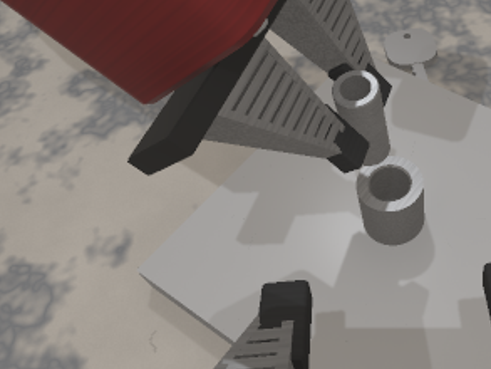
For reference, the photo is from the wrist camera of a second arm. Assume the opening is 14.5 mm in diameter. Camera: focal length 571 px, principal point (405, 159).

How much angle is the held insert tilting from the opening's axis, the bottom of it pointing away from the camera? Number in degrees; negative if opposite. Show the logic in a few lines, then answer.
If it were straight, the held insert would be seen about 38° from end-on
It's seen about 33° from end-on
Its top leans 38 - 33 = 5° nearer to the camera, so its bottom points further from the camera
=> 5
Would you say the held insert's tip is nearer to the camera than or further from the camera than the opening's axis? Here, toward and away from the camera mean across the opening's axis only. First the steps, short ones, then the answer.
Bottom at (369, 148), opening at (389, 182)
Gap along the axis ≈ 26.1 mm
Pushed straight in, it lands at (376, 194)
Its miss has a component of 10.0 px nearer to the camera
Scale that way ≈ 2.37 px/mm
Offset = 10.0 / 2.37 = 4.2 mm
=> nearer
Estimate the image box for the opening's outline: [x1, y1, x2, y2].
[369, 166, 410, 200]
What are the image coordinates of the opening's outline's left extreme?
(369, 185)
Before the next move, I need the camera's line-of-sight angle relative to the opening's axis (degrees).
35°
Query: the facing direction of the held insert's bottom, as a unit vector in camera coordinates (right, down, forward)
[0.07, 0.51, 0.86]
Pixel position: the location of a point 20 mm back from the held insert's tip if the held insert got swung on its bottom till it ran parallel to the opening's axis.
(363, 104)
